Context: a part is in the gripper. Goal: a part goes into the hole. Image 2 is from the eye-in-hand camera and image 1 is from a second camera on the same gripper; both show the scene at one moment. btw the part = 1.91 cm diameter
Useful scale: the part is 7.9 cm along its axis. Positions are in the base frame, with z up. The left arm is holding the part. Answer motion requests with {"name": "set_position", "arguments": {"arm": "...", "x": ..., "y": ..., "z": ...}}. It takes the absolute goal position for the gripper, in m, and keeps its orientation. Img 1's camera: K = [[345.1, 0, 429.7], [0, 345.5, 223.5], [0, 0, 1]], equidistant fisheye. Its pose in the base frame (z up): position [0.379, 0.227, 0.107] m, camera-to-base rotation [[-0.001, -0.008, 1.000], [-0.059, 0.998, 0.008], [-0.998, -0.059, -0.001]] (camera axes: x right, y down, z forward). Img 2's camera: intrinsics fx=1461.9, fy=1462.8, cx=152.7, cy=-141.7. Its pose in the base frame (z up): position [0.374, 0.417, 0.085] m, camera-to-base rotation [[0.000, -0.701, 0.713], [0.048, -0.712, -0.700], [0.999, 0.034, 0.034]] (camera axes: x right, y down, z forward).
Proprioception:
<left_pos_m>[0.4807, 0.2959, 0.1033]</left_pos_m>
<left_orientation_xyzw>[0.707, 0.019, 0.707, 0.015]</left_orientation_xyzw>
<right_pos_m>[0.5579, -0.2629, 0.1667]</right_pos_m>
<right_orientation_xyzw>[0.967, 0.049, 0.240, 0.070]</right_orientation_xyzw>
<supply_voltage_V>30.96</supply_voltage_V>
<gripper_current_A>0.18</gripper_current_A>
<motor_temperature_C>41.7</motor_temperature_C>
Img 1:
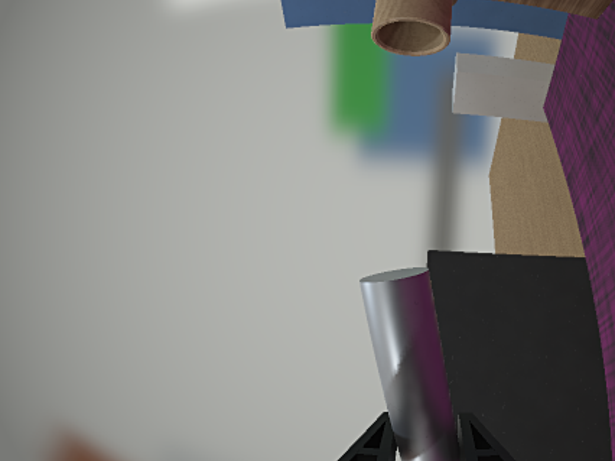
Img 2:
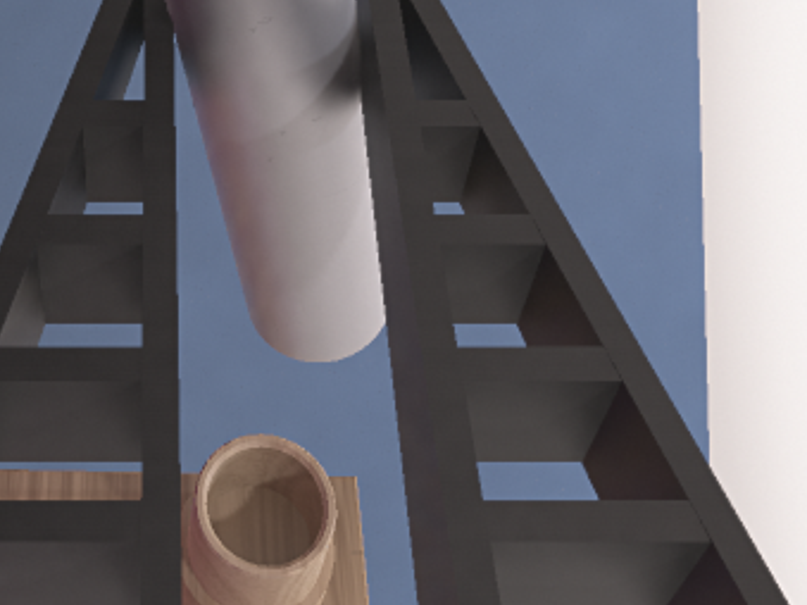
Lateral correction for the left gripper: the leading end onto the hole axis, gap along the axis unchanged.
{"name": "set_position", "arguments": {"arm": "left", "x": 0.4807, "y": 0.2959, "z": 0.1033}}
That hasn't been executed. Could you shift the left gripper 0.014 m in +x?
{"name": "set_position", "arguments": {"arm": "left", "x": 0.4947, "y": 0.2959, "z": 0.1033}}
